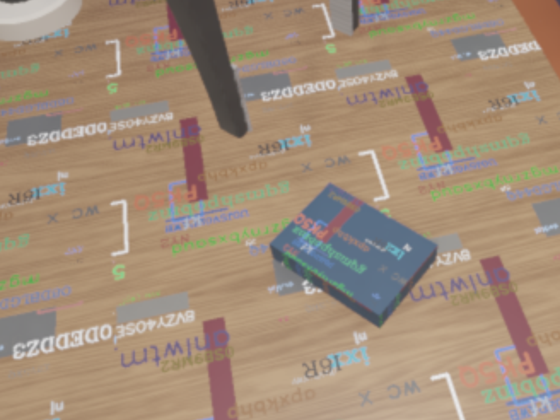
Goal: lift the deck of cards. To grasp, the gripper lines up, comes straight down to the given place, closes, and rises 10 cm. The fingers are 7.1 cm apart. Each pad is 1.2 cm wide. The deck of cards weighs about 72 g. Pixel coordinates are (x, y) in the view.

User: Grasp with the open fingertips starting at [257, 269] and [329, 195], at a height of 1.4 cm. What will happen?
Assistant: A finger hits the deck of cards on the way in.
